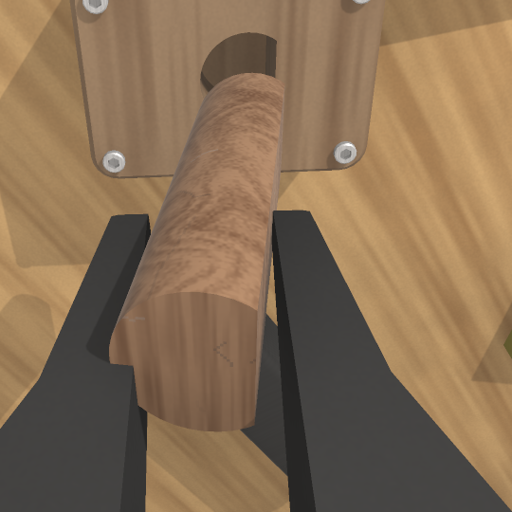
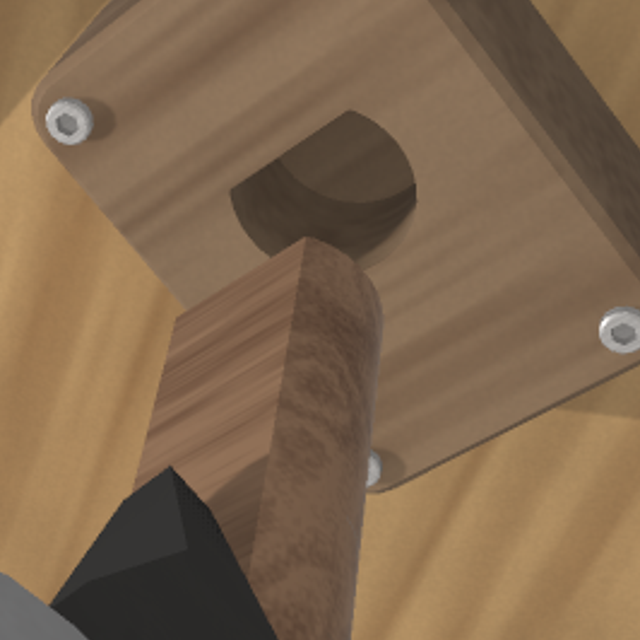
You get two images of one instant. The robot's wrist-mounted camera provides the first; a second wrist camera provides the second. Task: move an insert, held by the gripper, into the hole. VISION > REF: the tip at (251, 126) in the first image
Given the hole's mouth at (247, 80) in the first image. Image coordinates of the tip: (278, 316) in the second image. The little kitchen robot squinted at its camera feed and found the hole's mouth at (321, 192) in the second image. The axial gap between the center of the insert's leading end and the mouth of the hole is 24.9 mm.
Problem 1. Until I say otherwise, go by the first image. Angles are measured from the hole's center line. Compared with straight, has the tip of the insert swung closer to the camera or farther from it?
farther
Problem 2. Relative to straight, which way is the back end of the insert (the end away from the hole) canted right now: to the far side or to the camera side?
Camera side
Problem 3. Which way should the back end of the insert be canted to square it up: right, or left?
It should be canted right.
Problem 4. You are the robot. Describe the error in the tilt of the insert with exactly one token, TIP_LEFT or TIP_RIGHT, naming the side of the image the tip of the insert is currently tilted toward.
TIP_RIGHT
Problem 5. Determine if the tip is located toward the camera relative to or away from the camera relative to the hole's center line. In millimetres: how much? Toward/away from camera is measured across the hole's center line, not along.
Toward, 0.6 mm
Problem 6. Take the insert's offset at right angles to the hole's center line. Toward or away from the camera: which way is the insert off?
Toward the camera
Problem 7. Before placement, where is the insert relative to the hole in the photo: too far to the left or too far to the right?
It's too far to the left.
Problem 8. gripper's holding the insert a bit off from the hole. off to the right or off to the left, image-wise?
to the left
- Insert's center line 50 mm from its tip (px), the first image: (218, 288)
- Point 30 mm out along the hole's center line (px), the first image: (261, 139)
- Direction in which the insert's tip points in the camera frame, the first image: [0.15, -0.56, 0.81]
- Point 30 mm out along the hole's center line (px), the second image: (259, 330)
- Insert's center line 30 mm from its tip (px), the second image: (238, 537)
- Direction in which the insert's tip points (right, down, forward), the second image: [0.18, -0.65, 0.74]
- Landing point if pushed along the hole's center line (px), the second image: (327, 203)
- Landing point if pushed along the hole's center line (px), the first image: (241, 79)
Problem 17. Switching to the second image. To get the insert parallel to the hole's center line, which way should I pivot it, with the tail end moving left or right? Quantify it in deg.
Left, 8°
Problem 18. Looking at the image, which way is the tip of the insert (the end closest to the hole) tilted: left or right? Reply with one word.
left
